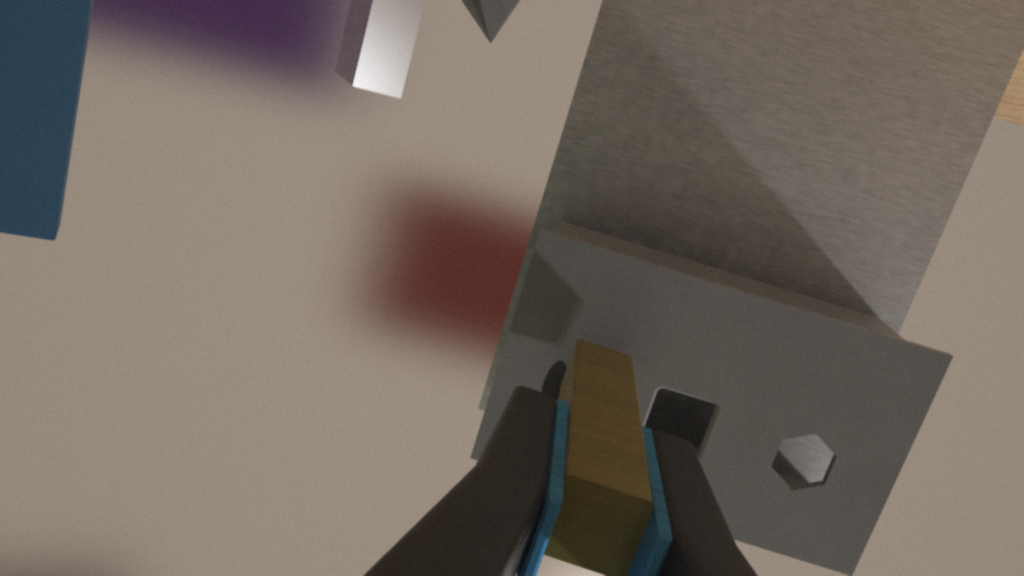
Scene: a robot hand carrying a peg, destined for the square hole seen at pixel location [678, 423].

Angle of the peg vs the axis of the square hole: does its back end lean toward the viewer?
yes
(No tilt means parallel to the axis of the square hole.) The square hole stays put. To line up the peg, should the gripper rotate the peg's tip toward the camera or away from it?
Rotate the tip 2° toward the camera.
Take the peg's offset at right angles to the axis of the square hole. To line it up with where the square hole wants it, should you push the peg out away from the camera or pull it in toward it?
Push out
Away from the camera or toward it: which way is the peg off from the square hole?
toward
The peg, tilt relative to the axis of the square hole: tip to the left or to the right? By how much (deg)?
0°
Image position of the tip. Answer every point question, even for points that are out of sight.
(596, 374)
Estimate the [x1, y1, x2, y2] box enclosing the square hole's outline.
[639, 387, 718, 459]
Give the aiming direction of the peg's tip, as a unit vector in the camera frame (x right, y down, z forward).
[0.10, -0.21, 0.97]
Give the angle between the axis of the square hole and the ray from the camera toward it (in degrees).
24°
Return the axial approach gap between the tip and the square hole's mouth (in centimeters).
0.34 cm
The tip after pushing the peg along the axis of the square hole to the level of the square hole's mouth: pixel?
(595, 367)
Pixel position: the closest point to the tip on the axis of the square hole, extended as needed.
(680, 431)
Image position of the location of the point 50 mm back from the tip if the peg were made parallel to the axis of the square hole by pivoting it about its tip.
(599, 513)
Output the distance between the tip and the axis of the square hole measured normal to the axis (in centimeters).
1.88 cm
